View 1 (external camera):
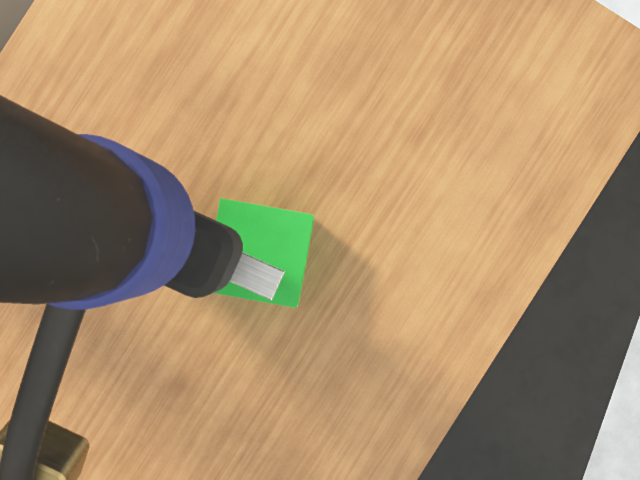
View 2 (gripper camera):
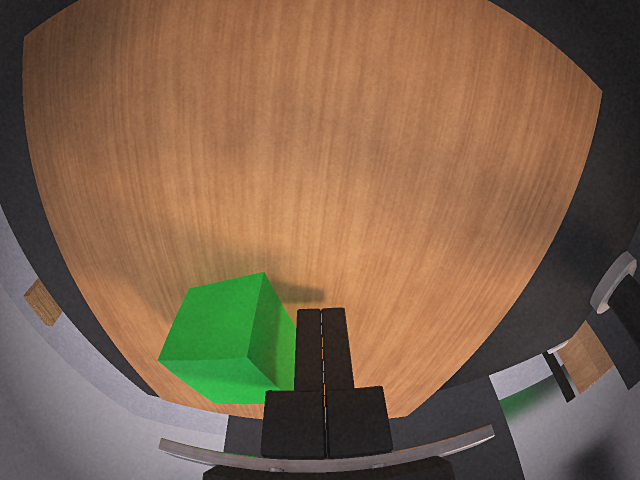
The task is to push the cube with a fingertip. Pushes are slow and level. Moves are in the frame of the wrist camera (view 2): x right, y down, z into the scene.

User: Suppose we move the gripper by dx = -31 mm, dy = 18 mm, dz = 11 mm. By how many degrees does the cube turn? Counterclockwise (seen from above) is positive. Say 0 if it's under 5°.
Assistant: -28

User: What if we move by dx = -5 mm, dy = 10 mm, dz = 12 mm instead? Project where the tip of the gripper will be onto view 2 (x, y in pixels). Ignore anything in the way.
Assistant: (312, 323)
